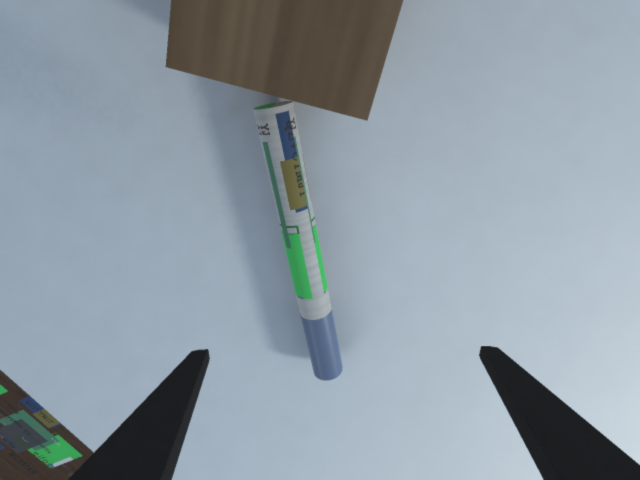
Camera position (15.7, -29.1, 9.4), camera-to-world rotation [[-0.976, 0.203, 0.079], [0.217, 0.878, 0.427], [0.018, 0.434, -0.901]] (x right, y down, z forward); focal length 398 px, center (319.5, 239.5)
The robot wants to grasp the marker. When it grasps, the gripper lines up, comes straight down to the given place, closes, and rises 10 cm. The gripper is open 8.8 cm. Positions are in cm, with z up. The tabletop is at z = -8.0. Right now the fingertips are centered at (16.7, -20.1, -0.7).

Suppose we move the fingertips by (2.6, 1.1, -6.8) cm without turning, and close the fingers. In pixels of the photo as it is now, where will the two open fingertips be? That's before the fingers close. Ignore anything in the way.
(198, 285) and (376, 283)

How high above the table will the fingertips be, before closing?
0.5 cm

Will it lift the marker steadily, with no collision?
Yes.
